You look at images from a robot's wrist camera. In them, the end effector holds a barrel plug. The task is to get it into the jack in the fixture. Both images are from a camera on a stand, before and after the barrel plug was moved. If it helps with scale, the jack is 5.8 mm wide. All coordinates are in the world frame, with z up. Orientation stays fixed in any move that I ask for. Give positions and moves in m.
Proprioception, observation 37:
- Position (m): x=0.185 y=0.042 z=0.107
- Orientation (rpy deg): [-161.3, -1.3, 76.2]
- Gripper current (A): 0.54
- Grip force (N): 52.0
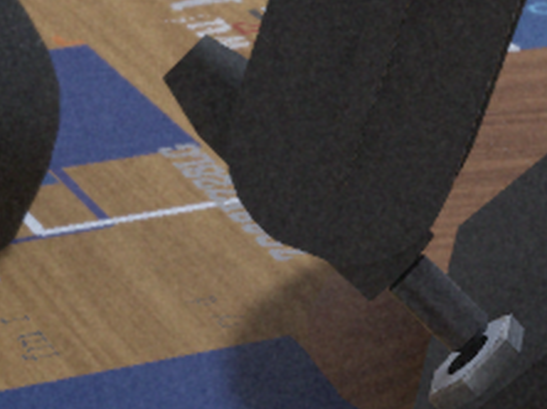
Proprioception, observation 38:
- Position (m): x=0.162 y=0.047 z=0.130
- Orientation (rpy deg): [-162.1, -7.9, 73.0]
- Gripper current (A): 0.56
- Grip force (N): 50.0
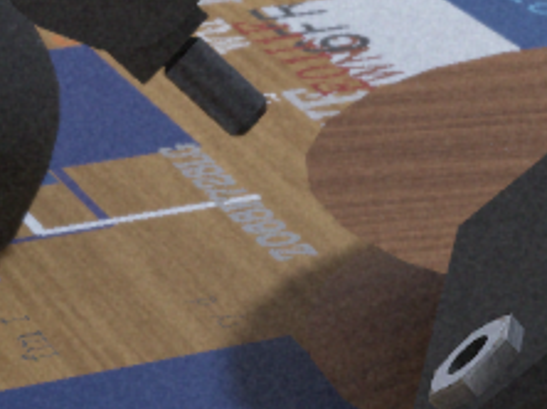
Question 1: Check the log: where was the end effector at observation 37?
x=0.185 y=0.042 z=0.107
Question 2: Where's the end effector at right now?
x=0.162 y=0.047 z=0.130
